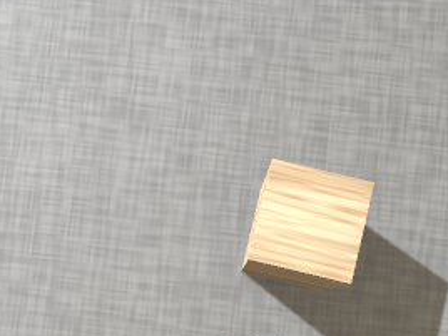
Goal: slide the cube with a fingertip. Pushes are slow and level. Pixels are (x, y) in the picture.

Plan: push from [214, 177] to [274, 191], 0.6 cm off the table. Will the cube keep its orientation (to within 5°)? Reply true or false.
false
